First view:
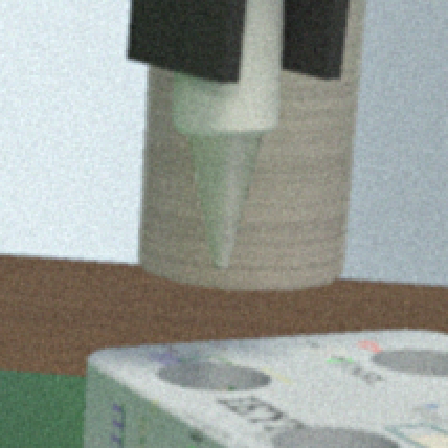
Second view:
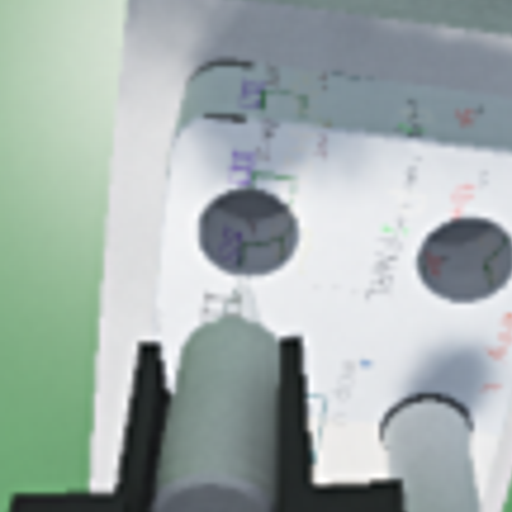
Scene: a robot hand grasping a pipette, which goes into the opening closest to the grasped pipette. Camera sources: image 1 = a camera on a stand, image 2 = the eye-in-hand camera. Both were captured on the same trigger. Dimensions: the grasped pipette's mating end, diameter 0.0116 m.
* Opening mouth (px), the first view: [214, 376]
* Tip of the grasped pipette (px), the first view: [220, 267]
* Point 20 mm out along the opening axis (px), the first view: [222, 249]
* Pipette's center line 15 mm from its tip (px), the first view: [223, 168]
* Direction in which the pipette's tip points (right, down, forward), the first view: [0.00, 0.96, 0.28]
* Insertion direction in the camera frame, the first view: [-0.03, 0.95, 0.30]
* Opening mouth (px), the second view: [248, 234]
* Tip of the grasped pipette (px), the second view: [243, 287]
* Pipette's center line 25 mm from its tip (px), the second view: [232, 376]
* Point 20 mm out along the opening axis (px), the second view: [242, 297]
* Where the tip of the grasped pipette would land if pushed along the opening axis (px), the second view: [248, 233]
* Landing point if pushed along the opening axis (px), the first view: [213, 376]
